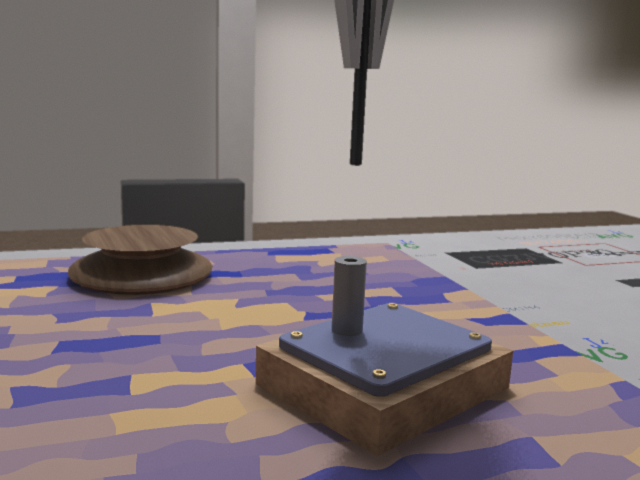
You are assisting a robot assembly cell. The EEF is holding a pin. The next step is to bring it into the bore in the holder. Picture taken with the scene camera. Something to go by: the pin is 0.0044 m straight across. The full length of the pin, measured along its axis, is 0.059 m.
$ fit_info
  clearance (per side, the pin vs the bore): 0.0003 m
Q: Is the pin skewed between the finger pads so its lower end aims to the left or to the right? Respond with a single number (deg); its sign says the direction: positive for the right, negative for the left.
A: -2
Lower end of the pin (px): (355, 165)
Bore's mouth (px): (350, 260)
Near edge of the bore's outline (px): (350, 262)
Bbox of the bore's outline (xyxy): [343, 258, 357, 262]
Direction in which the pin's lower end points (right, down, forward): [-0.04, 0.97, 0.23]
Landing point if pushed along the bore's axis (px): (350, 260)
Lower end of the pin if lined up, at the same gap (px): (355, 165)
